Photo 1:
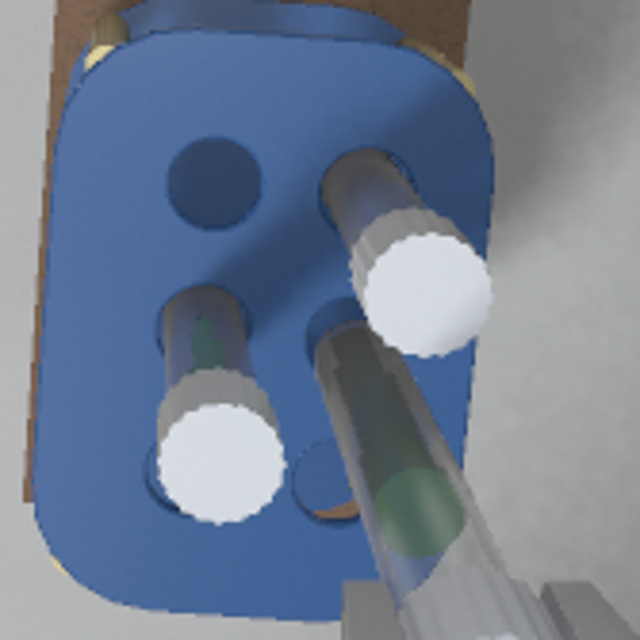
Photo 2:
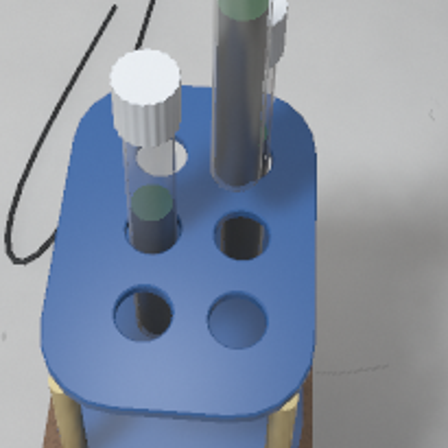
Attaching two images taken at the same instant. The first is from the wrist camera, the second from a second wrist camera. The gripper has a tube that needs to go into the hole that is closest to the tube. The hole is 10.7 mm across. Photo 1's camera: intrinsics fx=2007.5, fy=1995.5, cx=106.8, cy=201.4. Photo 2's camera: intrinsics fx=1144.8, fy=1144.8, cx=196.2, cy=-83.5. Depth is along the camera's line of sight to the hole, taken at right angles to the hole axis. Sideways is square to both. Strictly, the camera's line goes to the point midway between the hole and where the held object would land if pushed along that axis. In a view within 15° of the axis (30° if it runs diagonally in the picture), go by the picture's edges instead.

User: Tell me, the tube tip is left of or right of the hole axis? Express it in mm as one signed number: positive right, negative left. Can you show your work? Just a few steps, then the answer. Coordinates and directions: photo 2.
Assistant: Tip at x=235, y=172, hole at x=242, y=234
Gap along the axis ≈ 17.7 mm
Pushed straight in, it lands at x=233, y=221
Its miss has a component of 9.0 px left
Scale that way ≈ 5.09 px/mm
Offset = 9.0 / 5.09 = 1.8 mm
Answer: -1.8

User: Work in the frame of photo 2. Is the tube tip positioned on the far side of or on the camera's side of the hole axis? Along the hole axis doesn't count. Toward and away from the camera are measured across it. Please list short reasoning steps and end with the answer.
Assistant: Photo 2: tip at x=235, y=172, hole at x=242, y=234
Photo 1: tip at x=356, y=359, hole at x=353, y=341
Let g be the gap along the axis, d the offset away from photo 2's camera, and s the offset to the right in photo 2
s ≈ -1.8 mm
In photo 2 it looks 11.1 mm out along the axis: 0.5 g + 0.87 d + 0.01 s = 11.1
In photo 1 it looks 1.9 mm out along the axis: 0.28 g - 0.86 d + 0.43 s = 1.9
Solving: g = 17.6 mm, d = 2.6 mm
Answer: Far side
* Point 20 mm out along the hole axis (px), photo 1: x=373, y=389
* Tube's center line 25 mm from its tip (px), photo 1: x=384, y=429
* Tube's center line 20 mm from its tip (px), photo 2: x=238, y=108
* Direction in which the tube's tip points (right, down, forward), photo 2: [0.00, 0.71, 0.70]
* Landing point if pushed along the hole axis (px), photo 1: x=339, y=318

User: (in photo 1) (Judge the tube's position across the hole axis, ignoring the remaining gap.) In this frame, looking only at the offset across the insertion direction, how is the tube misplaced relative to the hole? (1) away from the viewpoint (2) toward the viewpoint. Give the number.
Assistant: 2
